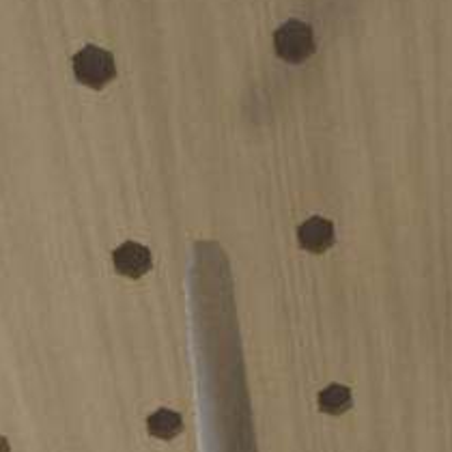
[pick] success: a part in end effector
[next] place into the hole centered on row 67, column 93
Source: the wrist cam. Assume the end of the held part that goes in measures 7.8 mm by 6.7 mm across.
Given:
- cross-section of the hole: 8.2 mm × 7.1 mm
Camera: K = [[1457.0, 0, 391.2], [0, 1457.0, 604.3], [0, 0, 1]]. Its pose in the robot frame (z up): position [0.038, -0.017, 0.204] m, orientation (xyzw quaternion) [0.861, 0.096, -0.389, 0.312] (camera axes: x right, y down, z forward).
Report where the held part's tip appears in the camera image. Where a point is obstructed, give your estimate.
[205, 258]

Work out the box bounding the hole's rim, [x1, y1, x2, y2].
[70, 43, 116, 90]

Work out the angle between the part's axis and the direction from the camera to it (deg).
24

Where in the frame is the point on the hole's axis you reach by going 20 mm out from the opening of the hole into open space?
[92, 106]

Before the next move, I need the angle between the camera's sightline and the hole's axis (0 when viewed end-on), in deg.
17

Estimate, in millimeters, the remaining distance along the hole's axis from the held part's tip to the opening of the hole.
25.4 mm

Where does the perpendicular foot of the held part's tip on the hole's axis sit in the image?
[91, 117]

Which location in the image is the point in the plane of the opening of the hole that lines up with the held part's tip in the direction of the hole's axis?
[198, 200]

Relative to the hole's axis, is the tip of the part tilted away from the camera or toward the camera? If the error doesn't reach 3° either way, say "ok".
ok

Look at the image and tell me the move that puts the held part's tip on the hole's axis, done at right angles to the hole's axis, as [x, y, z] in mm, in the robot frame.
[-7.7, 25.3, 11.3]

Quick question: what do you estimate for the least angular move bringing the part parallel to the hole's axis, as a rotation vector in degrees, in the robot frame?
[0, 0, 0]

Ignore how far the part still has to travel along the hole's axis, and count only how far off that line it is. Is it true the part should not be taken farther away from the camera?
Yes

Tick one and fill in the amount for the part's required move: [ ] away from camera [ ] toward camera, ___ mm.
Toward camera, 23.3 mm

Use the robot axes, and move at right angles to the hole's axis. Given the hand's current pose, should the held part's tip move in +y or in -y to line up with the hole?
+y

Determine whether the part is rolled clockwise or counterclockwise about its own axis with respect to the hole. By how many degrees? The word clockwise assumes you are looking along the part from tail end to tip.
23° counterclockwise

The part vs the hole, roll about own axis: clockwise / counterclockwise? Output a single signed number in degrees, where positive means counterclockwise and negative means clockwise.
+23

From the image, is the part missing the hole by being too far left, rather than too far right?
No

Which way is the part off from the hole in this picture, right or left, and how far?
Right, 16.8 mm

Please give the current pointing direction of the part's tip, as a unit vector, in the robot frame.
[-0.83, 0.00, -0.56]
